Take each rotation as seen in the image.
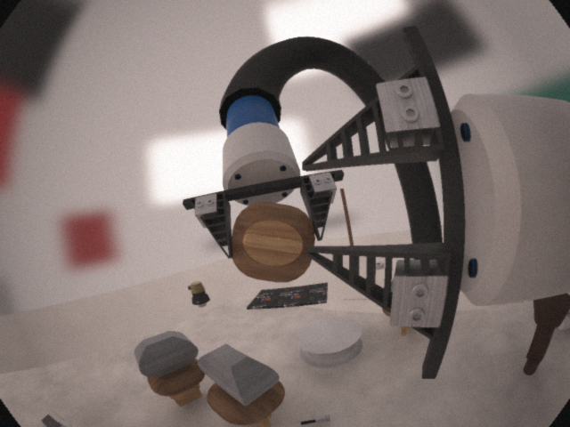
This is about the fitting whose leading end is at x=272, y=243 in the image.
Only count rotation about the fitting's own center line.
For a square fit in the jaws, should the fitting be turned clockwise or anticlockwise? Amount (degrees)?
anticlockwise, 19.9 degrees
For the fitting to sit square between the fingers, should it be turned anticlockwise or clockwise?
anticlockwise
